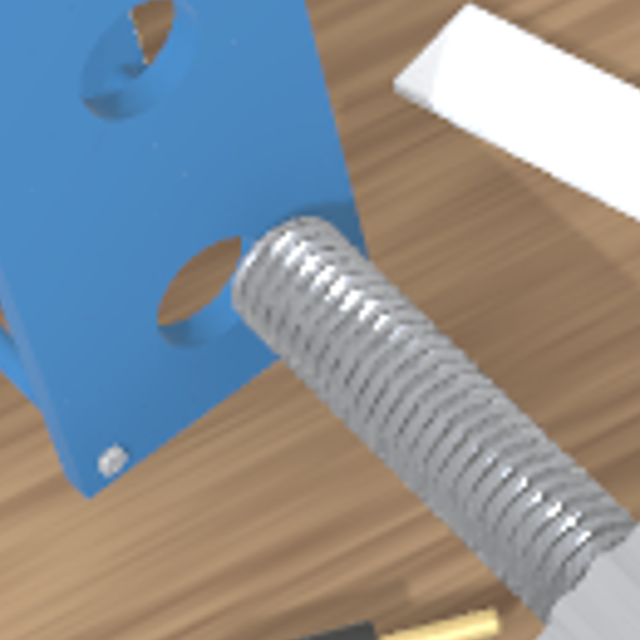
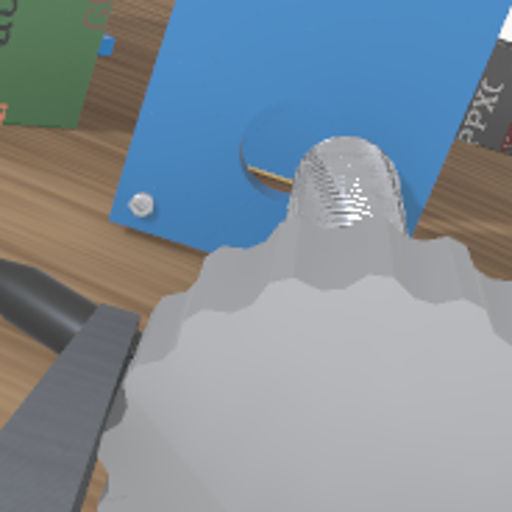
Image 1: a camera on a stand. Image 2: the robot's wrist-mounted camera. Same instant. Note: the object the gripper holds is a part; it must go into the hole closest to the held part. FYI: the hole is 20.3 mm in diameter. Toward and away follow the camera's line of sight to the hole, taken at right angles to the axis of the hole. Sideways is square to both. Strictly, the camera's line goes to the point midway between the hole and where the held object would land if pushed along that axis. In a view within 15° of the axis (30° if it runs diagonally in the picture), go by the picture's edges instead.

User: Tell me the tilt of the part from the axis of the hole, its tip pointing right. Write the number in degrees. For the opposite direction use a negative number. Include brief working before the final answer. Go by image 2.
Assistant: Tip at (345, 184)
50 mm back along its center line: (345, 290)
If it were straight, that would be at (353, 296)
The difference has a component of 8.2 px left
At about 7.11 px/mm, that's 8.2 / 7.11 = 1.2 mm
Its tail end leans asin(1.2 / 50) = 1° that way, so its tip points right
Final answer: 1

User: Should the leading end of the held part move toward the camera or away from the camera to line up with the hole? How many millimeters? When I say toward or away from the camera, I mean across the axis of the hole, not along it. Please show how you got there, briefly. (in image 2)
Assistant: Image 2: tip at (345, 184), hole at (293, 152)
Image 1: tip at (281, 267), hole at (212, 292)
Let g be the gap along the axis, d the offset away from image 2's camera, and s the offset to the right in image 2
s ≈ 9.9 mm
In image 2 it looks 5.0 mm out along the axis: 0.29 g + 0.95 d - 0.09 s = 5.0
In image 1 it looks 4.9 mm out along the axis: 0.82 g + 0.57 d - 0.02 s = 4.9
Solving: g = 2.4 mm, d = 5.5 mm
Final answer: toward, 5.5 mm

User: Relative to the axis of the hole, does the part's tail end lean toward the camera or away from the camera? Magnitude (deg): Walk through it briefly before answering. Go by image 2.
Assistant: If it were straight, the part would be seen about 18° from end-on
It's seen about 17° from end-on
Its tail end leans 18 - 17 = 1° toward the camera, so its tip points away from the camera
Final answer: toward, 1 deg
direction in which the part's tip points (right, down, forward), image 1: [-0.62, -0.54, 0.57]
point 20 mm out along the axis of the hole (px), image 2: (289, 186)
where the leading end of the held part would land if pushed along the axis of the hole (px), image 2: (345, 180)
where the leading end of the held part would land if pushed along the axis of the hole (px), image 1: (272, 258)

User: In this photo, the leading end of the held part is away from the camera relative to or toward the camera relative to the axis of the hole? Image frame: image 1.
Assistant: away

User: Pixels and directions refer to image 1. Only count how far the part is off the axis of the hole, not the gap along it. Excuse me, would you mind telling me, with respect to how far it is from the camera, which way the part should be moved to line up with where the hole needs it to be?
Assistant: Nearer the camera
